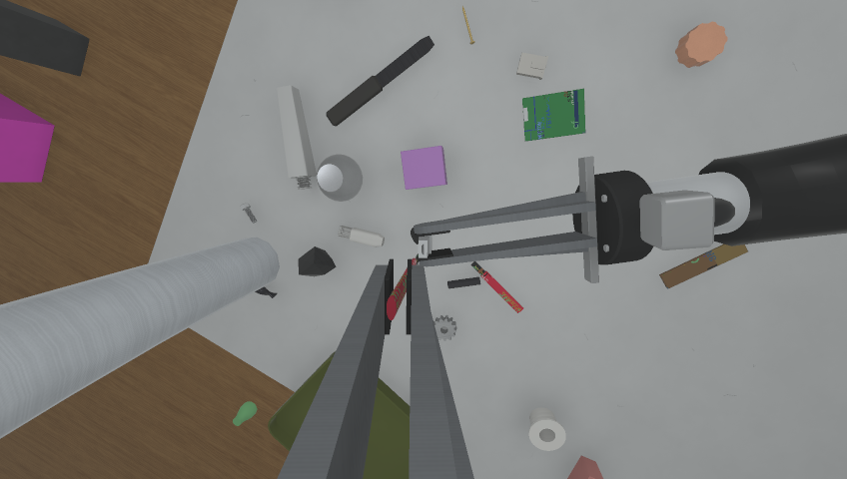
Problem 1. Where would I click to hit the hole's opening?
[422, 249]
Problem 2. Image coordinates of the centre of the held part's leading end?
[417, 258]
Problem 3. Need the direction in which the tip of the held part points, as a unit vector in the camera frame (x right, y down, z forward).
[0.10, -0.17, 0.98]
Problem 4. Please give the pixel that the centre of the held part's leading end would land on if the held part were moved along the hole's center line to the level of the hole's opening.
[422, 248]
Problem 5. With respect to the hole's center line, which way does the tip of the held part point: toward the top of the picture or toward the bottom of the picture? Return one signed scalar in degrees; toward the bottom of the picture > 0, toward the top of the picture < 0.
0
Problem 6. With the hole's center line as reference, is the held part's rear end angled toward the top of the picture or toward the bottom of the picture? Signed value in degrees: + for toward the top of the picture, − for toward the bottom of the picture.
0
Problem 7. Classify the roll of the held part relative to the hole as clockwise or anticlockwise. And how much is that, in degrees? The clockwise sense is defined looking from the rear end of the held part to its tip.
0°
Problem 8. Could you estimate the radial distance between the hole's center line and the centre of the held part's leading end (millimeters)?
0.4 mm
